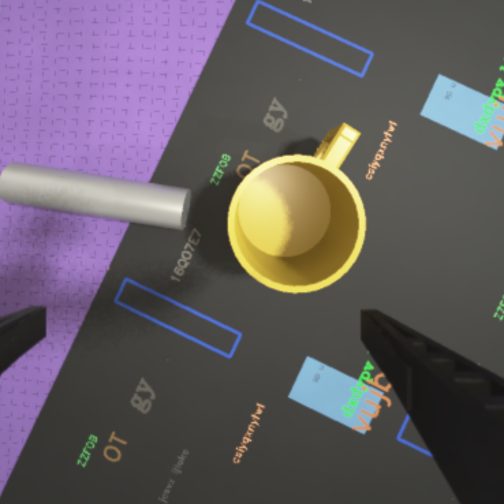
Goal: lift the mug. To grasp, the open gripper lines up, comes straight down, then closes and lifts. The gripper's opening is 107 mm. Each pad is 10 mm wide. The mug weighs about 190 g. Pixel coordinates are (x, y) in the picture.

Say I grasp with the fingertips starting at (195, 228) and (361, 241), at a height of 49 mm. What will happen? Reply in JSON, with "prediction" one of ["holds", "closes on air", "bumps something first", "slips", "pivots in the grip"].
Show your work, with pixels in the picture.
Way in: clear.
The fingers overlap it by 28 mm from their tips.
Width at the pads: 74 mm
Once gripped, the pads press on it about 10° from head-on.
Weight: about 190 g
Center of mass: (292, 207), 17 mm horizontally from the middle of where it's gripped
The pads can hold that.
Answer: {"prediction": "holds"}
